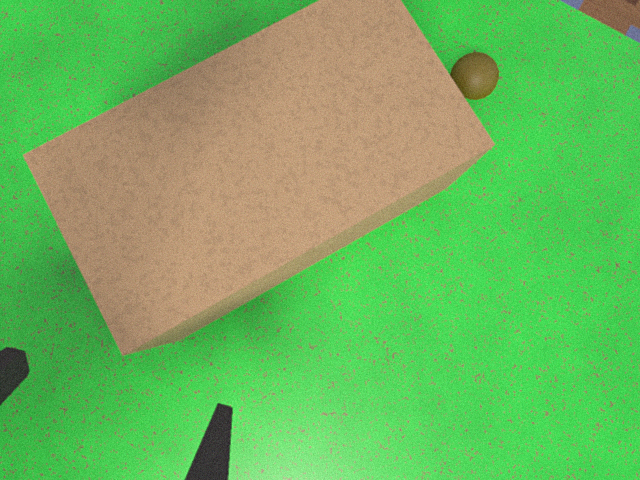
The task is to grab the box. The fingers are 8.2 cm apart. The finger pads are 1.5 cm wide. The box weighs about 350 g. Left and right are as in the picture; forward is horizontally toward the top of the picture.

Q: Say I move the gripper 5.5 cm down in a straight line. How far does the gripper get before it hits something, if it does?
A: All the way
